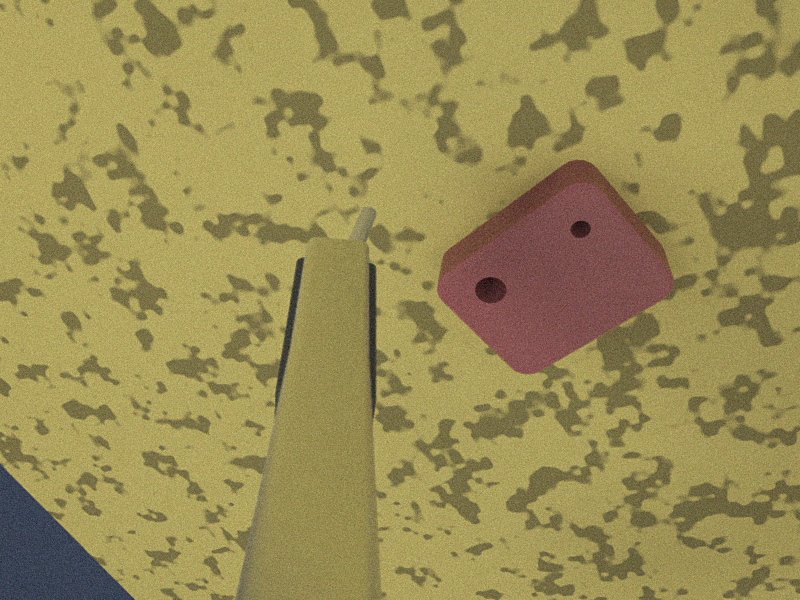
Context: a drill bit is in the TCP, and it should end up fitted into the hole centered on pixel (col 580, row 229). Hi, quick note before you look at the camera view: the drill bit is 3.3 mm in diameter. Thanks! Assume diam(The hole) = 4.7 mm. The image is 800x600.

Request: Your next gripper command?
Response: Tilt the drill bit's back end 2 degrees toward the camera, pivoting on its leading end. Move the drill bit 45.8 mm right and 14.1 mm away from the camera. Then push it straight in.

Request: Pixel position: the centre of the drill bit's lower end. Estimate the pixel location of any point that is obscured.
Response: (368, 212)

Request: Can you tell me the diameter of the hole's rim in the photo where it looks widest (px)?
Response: 21 px

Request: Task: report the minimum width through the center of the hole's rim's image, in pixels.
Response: 17 px

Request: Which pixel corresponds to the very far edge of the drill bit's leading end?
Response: (369, 219)

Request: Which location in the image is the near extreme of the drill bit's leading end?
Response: (368, 205)

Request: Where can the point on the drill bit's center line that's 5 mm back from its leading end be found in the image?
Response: (363, 225)

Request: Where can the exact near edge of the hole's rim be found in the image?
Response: (582, 220)

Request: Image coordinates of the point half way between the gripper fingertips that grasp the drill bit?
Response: (333, 305)

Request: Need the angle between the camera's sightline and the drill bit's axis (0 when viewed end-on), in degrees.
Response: 32 degrees

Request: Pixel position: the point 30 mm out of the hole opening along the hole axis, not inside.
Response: (590, 300)

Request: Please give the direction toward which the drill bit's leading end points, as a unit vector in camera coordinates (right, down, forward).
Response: [0.17, -0.59, 0.79]

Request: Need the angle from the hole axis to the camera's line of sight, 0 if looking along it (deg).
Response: 29 degrees

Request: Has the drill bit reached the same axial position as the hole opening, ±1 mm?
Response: no

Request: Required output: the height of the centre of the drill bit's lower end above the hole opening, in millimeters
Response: 26.8 mm

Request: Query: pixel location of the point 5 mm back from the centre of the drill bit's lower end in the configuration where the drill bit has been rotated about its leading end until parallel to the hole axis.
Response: (364, 224)

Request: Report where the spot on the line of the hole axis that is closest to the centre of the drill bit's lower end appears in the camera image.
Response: (589, 291)

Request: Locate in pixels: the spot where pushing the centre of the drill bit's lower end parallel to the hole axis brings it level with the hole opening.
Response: (388, 159)
